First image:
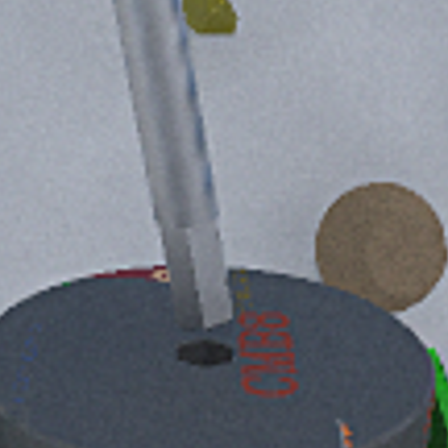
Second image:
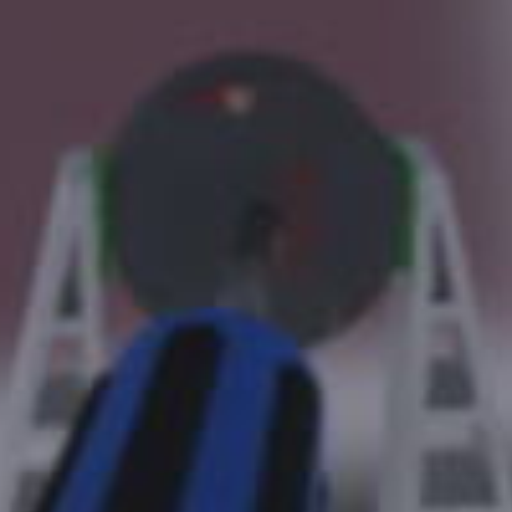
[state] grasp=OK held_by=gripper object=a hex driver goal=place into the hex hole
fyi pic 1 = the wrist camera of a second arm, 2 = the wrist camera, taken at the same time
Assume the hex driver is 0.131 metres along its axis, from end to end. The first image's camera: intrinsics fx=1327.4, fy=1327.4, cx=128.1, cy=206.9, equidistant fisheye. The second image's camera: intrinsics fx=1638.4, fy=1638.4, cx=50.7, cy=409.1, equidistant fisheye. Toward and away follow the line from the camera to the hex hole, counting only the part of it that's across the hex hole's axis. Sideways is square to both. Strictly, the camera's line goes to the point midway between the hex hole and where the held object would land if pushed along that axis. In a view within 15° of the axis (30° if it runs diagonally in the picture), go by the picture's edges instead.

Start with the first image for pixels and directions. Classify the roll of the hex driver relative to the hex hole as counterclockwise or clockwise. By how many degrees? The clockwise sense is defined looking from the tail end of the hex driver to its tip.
Can't tell exactly from this view: somewhere between 19 deg clockwise and 12 deg counterclockwise. A closer look or another angle would help.

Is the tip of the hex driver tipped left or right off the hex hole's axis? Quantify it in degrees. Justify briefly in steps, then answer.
Tip at [205, 319]
20 mm back along its center line: [167, 108]
If it were straight, that would be at [213, 106]
The difference has a component of 46.1 px left
At about 11.69 px/mm, that's 46.1 / 11.69 = 3.9 mm
Its tail end leans asin(3.9 / 20) = 11° that way, so its tip points right
Answer: 11 deg right
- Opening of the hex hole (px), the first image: [204, 352]
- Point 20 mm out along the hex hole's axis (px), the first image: [212, 141]
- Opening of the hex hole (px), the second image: [260, 223]
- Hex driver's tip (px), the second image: [262, 226]
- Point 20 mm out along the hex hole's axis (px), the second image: [278, 271]
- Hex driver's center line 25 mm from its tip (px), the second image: [247, 286]
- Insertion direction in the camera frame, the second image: [0.00, -0.42, 0.91]
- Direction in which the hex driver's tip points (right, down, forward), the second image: [0.20, -0.40, 0.89]
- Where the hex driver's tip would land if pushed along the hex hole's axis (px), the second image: [260, 219]
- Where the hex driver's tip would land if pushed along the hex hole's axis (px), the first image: [204, 349]

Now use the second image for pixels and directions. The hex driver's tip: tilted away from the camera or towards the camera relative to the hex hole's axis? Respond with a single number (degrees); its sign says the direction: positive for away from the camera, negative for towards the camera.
5

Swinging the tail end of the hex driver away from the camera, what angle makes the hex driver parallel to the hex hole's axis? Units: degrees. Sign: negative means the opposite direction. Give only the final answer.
5
